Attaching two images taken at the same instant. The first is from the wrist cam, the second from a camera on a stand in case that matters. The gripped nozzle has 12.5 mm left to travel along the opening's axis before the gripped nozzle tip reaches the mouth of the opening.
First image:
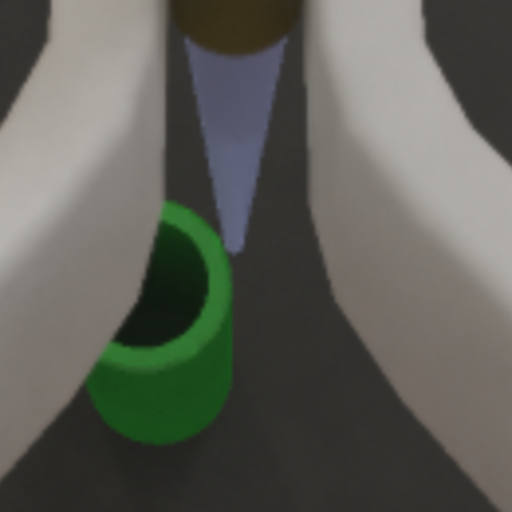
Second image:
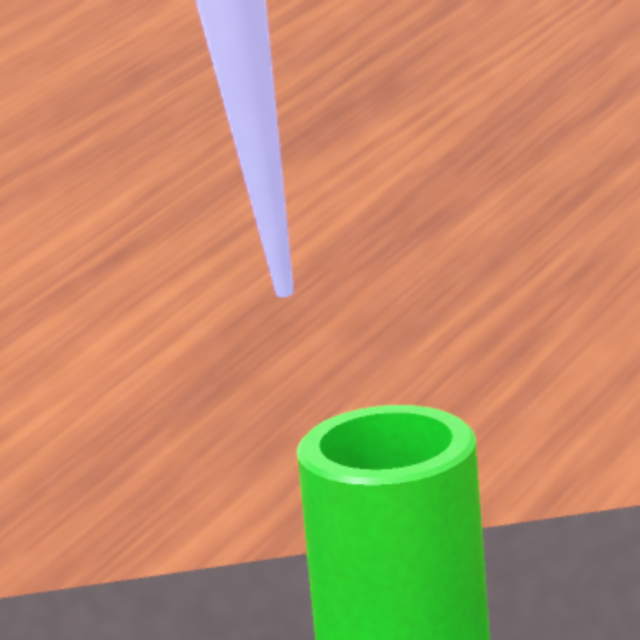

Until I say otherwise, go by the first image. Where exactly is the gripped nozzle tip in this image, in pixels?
(233,244)
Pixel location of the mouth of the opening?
(143,282)
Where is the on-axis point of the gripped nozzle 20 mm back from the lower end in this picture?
(234,132)
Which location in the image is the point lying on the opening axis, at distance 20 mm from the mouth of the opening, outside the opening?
(133,226)
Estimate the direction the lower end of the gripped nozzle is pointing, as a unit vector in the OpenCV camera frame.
[0.00, 0.54, 0.84]
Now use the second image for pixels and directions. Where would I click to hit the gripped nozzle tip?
(284,292)
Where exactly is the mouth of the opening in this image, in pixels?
(385,440)
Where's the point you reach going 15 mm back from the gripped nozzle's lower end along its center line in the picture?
(254,125)
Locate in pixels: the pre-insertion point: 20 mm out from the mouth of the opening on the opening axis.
(366,206)
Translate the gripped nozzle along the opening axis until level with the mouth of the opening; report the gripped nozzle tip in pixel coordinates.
(298,435)
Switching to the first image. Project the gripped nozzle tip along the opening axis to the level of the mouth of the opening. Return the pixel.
(233,278)
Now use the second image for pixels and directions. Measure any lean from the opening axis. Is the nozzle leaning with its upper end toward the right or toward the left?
Its upper end is leaning toward the left.
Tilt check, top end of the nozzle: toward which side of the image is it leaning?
Left
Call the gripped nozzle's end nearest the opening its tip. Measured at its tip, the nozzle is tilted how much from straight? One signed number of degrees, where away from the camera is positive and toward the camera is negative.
+9°
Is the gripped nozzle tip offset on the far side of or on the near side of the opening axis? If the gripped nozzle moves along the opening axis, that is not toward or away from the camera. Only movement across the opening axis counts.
Far side
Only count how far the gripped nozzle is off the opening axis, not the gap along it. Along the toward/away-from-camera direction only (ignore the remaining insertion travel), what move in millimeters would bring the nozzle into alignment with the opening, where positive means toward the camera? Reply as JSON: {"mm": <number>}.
{"mm": 2.5}
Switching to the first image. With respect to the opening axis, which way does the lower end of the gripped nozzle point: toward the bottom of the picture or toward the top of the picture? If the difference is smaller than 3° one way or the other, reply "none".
Down
